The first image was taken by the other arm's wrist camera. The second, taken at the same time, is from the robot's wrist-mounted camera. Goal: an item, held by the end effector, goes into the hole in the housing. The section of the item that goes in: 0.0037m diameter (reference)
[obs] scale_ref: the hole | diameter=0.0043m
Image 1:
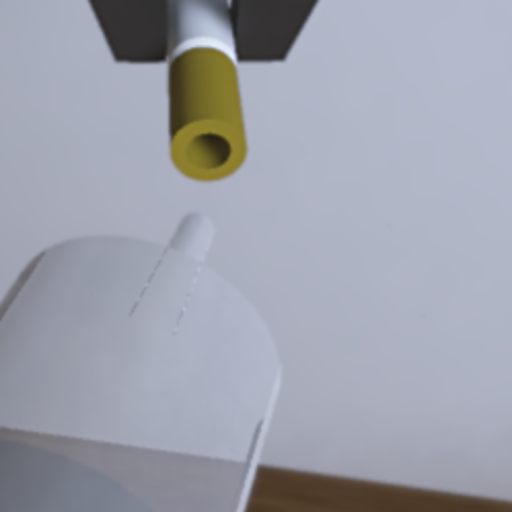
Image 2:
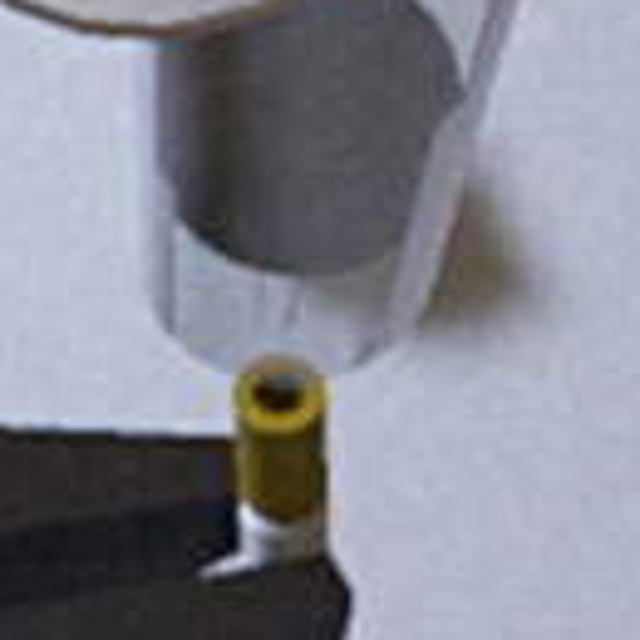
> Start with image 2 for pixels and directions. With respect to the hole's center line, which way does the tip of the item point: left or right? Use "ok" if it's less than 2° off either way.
Left
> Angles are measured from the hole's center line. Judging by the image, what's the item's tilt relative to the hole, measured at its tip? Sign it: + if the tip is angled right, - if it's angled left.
-4°
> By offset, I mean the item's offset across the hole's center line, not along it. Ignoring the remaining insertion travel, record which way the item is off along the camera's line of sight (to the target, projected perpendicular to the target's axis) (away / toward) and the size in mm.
Toward, 1.6 mm
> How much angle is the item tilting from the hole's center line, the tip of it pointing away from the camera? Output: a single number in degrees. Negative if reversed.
18
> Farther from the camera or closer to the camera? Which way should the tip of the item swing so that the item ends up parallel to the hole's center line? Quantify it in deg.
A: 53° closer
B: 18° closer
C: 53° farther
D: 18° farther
B
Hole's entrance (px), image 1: x=208, y=151
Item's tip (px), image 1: x=197, y=226
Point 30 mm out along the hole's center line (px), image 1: x=228, y=405
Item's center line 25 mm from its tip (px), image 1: x=92, y=451
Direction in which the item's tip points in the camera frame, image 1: [0.31, -0.56, 0.77]
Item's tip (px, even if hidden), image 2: x=274, y=317
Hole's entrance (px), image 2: x=279, y=392
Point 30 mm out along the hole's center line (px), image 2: x=264, y=132
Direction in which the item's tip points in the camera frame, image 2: [-0.07, 0.39, 0.92]
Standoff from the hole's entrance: 11.6 mm
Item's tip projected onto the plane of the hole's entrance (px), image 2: x=279, y=409
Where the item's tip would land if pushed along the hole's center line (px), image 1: x=193, y=146
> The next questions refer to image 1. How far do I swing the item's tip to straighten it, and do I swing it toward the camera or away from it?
5°, toward the camera
